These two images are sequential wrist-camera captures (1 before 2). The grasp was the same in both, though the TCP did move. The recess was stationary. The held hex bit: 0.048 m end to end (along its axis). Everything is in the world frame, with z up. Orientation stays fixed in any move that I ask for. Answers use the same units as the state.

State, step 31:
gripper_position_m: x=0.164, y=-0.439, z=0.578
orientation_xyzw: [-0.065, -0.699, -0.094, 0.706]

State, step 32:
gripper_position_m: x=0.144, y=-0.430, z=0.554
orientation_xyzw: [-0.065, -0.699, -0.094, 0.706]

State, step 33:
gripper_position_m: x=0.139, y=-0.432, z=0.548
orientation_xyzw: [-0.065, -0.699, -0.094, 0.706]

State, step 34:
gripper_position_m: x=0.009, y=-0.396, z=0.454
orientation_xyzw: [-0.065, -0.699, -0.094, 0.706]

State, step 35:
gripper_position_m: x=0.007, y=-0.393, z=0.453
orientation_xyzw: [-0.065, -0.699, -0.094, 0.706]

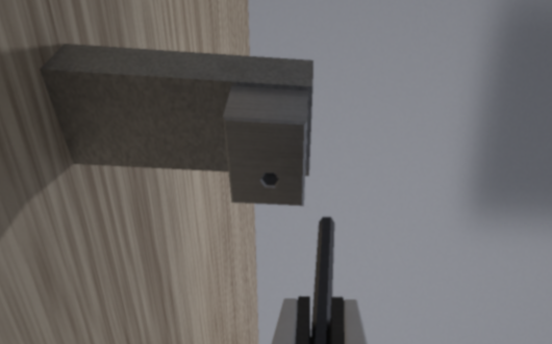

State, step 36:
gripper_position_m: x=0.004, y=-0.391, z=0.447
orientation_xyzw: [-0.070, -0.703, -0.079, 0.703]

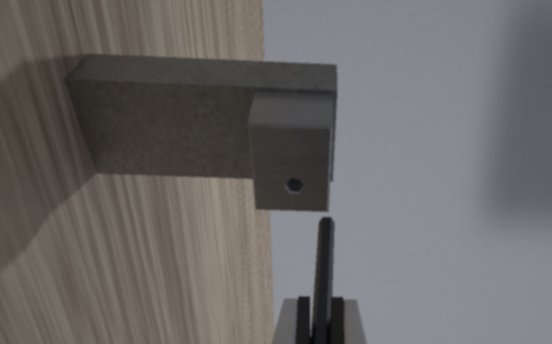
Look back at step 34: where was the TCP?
x=0.009, y=-0.396, z=0.454

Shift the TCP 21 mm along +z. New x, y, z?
x=0.004, y=-0.391, z=0.468
